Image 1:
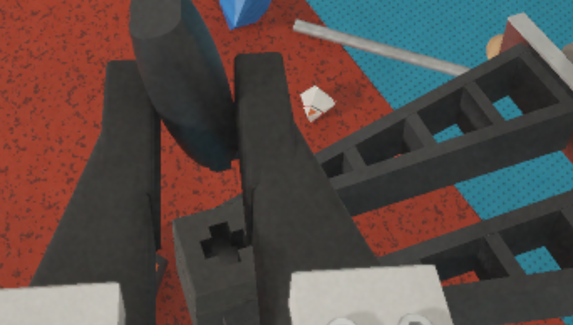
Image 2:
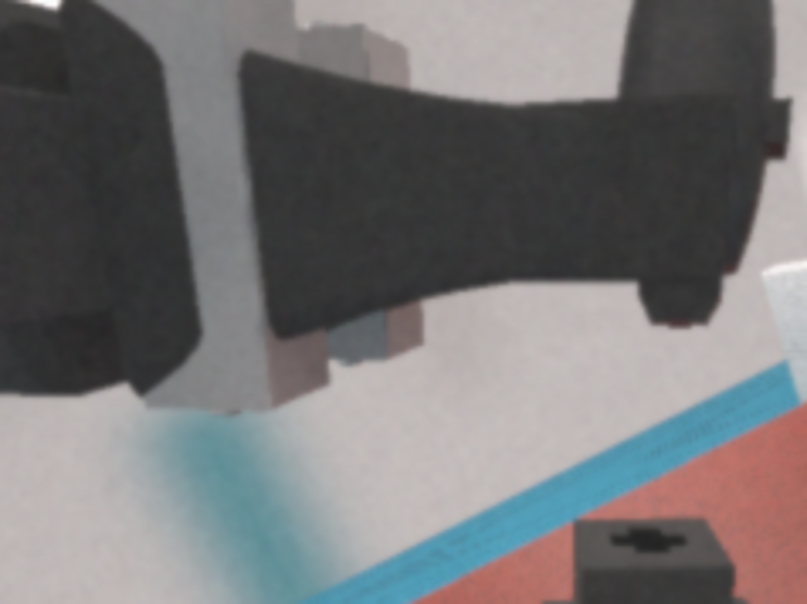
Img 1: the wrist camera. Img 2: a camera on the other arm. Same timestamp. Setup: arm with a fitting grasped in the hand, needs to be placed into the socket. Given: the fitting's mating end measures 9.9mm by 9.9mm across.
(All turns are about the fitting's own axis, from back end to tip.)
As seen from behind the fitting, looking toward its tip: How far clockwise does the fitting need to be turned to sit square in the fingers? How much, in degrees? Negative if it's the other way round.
0
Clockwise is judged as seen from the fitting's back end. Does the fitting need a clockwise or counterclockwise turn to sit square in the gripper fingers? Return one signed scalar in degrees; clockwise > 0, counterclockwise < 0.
0
